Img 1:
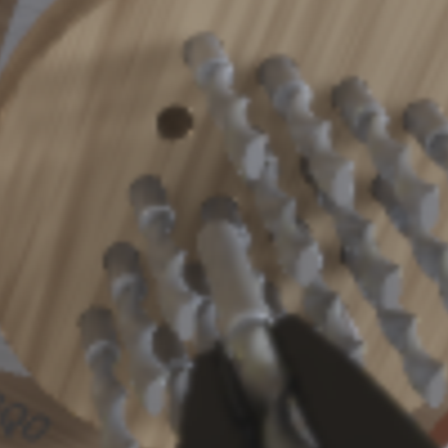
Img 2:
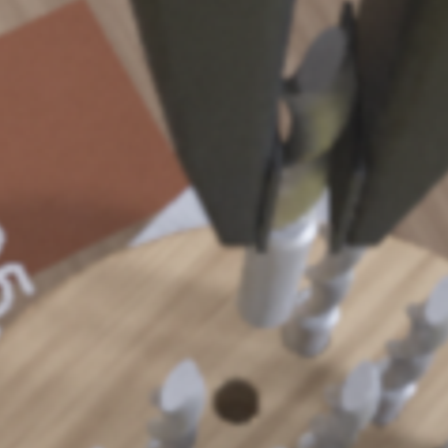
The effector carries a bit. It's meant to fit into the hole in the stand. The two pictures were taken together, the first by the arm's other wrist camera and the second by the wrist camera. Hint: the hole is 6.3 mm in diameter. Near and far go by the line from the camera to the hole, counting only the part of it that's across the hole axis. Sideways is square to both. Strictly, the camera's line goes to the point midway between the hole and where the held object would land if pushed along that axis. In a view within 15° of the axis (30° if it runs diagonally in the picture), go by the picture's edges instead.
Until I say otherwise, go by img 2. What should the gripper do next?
It's lined up and straight, so push it straight in.

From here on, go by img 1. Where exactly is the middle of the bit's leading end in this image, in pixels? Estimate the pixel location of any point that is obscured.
[216, 238]

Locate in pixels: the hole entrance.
[174, 123]

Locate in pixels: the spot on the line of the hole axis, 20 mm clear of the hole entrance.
[192, 170]

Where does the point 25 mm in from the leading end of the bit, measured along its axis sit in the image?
[246, 323]

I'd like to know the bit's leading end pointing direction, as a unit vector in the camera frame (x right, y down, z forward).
[-0.02, -0.43, 0.90]

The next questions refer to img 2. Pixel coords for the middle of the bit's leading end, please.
[263, 303]

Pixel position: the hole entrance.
[237, 401]

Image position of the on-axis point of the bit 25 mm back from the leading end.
[282, 226]

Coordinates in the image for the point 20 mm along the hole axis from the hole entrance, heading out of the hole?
[248, 363]

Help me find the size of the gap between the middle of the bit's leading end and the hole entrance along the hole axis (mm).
44.7

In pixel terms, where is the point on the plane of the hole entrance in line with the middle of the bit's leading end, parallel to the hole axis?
[236, 401]

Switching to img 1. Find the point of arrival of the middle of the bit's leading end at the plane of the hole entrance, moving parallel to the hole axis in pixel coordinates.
[174, 124]
